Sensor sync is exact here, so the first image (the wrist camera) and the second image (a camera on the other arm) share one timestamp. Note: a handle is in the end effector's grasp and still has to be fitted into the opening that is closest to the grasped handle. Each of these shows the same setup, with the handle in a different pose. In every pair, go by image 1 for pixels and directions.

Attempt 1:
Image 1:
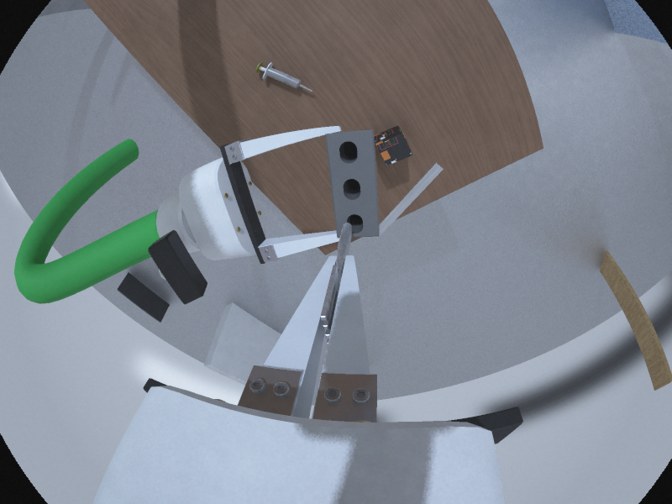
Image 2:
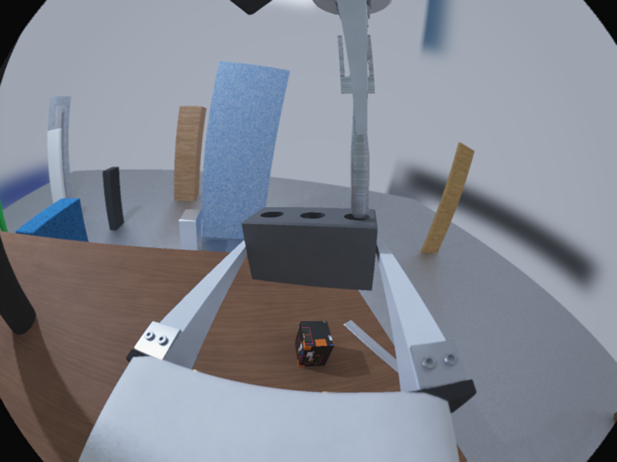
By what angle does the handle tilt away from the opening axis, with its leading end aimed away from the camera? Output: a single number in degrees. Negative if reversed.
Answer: 0

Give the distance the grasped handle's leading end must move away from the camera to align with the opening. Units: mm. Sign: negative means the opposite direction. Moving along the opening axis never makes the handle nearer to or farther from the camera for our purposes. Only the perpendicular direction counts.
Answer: -2.8

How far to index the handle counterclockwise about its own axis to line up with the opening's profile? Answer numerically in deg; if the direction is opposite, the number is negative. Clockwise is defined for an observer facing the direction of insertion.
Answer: -1
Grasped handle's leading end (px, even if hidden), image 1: (347, 227)

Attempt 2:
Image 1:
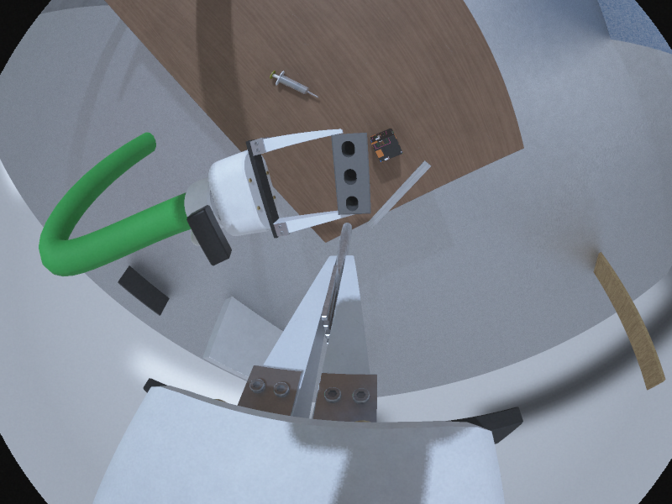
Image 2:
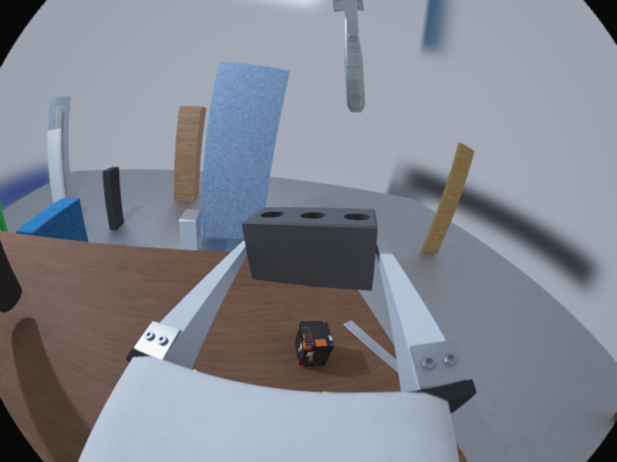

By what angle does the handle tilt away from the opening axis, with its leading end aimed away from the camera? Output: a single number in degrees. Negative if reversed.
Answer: 0

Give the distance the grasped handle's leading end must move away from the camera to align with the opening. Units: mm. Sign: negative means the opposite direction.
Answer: 0.2

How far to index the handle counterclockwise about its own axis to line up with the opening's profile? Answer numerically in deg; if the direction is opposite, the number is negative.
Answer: 0
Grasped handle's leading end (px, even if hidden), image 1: (347, 227)

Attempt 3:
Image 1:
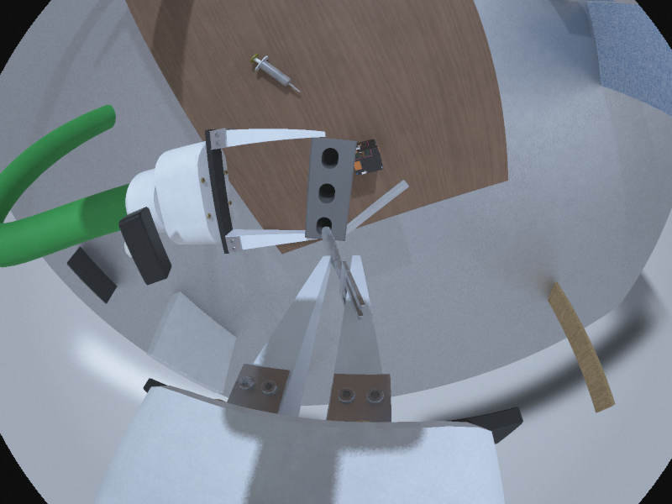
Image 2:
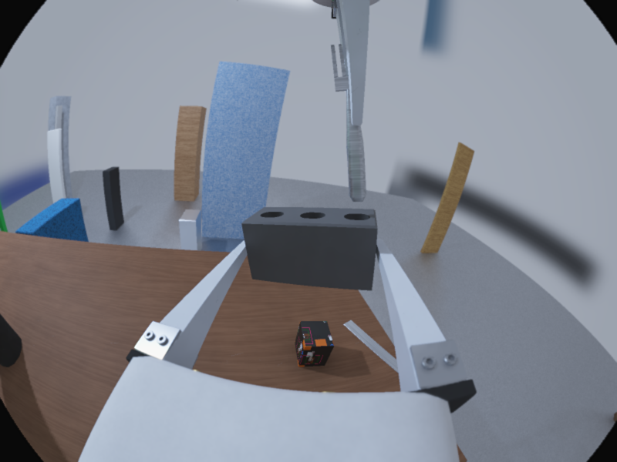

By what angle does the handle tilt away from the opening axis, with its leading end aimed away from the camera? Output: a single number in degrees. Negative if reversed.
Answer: 4

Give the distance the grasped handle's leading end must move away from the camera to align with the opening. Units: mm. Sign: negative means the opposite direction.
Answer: -0.3

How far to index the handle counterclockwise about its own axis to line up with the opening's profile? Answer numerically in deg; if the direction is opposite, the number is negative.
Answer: 0
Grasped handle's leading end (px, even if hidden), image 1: (325, 231)
